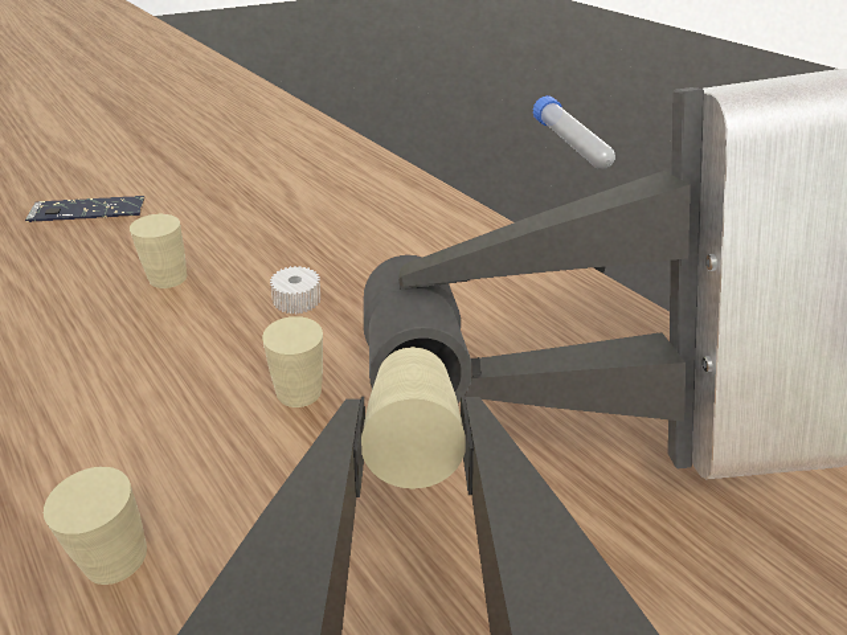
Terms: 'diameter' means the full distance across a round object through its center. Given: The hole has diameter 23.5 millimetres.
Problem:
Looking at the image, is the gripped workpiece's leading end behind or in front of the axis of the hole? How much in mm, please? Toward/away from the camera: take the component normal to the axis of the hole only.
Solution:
in front, 3 mm
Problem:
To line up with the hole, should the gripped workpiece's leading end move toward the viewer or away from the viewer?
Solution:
away
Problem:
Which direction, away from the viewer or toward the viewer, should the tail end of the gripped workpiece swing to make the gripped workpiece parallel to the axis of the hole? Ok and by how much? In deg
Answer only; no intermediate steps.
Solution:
away, 1 degree
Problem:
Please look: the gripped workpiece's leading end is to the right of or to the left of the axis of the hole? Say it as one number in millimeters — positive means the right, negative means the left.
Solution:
-3
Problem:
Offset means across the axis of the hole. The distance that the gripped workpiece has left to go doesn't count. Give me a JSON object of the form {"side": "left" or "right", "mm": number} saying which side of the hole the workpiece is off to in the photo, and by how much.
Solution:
{"side": "left", "mm": 3}
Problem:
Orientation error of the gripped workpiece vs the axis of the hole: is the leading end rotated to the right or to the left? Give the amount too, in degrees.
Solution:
right, 4 degrees
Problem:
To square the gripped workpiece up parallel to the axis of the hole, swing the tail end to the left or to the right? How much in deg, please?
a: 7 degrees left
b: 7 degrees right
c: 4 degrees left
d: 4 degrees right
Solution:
d
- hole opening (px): (421, 374)
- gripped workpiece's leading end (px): (412, 379)
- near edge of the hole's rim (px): (415, 338)
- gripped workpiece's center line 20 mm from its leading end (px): (413, 416)
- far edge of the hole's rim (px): (427, 409)
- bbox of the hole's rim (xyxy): [381, 338, 461, 410]
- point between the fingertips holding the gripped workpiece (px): (413, 417)
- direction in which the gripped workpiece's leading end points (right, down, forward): [-0.02, -0.37, 0.93]
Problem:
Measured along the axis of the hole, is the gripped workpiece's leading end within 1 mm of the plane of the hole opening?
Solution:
no
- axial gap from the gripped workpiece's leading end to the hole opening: 7 mm
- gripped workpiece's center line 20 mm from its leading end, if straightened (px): (418, 416)
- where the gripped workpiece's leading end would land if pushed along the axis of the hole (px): (410, 368)
